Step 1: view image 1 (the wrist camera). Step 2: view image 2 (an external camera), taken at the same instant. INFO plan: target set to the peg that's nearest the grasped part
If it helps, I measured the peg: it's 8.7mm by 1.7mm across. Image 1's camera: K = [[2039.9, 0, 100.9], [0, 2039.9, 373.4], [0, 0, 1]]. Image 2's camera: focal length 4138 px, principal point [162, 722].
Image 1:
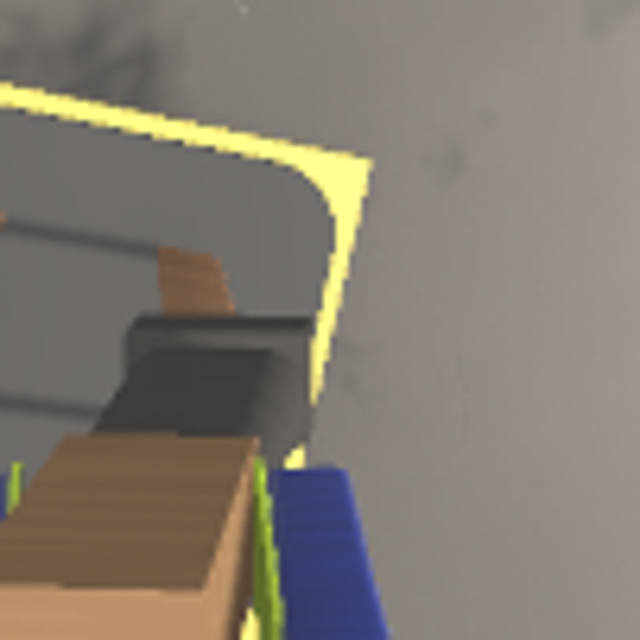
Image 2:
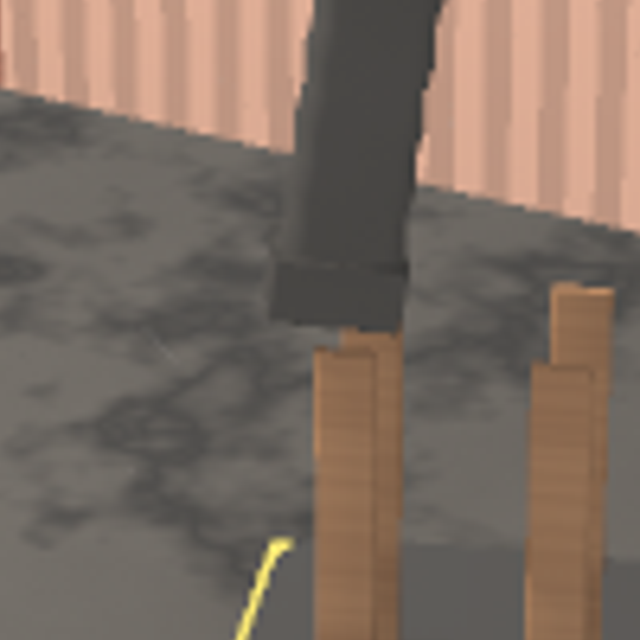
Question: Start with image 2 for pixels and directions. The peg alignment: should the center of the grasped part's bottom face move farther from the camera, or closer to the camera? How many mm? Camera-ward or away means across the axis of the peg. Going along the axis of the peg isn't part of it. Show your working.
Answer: Leading end at [330, 310], peg at [345, 351]
Gap along the axis ≈ 5.3 mm
Pushed straight on, it lands at [331, 344]
Its miss has a component of 7.4 px farther from the camera
Scale that way ≈ 3.38 px/mm
Offset = 7.4 / 3.38 = 2.2 mm
Final answer: Closer, 2.2 mm

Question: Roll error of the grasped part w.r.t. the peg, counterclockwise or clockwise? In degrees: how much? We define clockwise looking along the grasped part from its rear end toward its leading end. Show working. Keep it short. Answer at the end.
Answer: Across its leading end, its midline runs from [263, 304] to [397, 316]
Matched to the peg, that would run from [264, 297] to [397, 323]
So it's rolled about 13° counterclockwise
Final answer: Counterclockwise, 13°

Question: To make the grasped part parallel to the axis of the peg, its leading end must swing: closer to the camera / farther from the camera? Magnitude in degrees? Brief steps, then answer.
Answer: If it were straight, the grasped part would be seen about 62° from end-on
It's seen about 64° from end-on
Its rear end leans 64 - 62 = 2° farther from the camera, so its leading end points closer to the camera
Final answer: Farther, 2°

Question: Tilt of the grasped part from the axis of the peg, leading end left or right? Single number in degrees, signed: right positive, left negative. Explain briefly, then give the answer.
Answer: Leading end at [330, 310]
30 mm back along its center line: [360, 112]
If it were straight, that would be at [329, 112]
The difference has a component of 31.0 px right
At about 7.4 px/mm, that's 31.0 / 7.4 = 4.2 mm
Its rear end leans asin(4.2 / 30) = 8° that way, so its leading end points left
Final answer: -8
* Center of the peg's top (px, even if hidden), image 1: [204, 339]
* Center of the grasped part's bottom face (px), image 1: [224, 370]
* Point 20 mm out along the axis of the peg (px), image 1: [212, 376]
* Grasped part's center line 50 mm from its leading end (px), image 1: [165, 498]
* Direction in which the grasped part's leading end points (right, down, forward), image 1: [0.15, -0.21, 0.97]
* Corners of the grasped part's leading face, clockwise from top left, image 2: [262, 285], [395, 297], [400, 336], [265, 323]
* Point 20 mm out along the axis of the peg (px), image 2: [345, 221]
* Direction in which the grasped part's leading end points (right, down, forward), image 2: [-0.11, 0.84, 0.53]
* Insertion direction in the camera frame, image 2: [0.03, 0.84, 0.55]
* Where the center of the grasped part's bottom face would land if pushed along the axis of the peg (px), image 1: [222, 360]

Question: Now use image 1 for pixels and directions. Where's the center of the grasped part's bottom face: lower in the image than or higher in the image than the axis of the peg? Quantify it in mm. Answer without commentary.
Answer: Lower, 2.2 mm
